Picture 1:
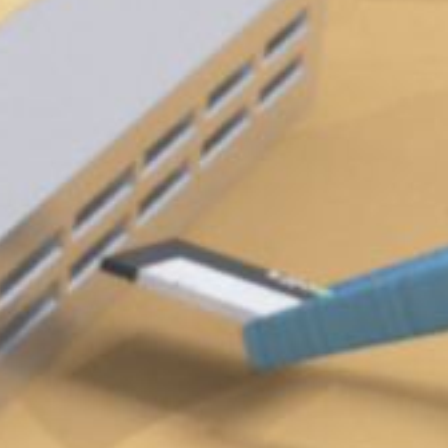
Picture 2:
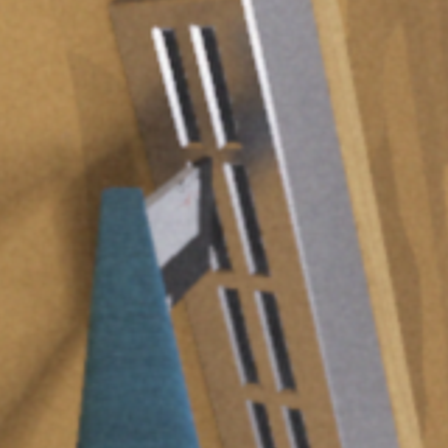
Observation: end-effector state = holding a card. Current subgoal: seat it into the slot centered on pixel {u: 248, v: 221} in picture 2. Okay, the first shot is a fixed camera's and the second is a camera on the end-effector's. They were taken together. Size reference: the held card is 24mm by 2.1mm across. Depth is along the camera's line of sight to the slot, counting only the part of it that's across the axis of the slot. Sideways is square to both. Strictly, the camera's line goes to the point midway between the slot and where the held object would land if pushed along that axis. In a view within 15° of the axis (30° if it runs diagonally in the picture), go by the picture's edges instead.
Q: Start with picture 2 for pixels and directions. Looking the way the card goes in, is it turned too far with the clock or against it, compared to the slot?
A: With it
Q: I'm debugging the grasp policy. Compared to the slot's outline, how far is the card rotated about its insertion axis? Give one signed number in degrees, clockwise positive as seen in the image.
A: 10°
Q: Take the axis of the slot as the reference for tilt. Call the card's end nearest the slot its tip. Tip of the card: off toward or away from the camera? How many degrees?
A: Away, 6°
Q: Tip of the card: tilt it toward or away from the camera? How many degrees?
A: Toward, 6°
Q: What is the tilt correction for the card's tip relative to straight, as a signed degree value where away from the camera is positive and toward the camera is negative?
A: -6°
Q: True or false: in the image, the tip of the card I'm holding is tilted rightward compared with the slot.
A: True
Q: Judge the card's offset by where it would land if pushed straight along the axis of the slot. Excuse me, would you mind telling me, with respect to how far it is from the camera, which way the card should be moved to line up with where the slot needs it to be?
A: Farther from the camera
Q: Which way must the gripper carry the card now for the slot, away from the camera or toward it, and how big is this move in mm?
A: Away from the camera, 3 mm.
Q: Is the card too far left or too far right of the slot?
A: left
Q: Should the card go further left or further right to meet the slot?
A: right
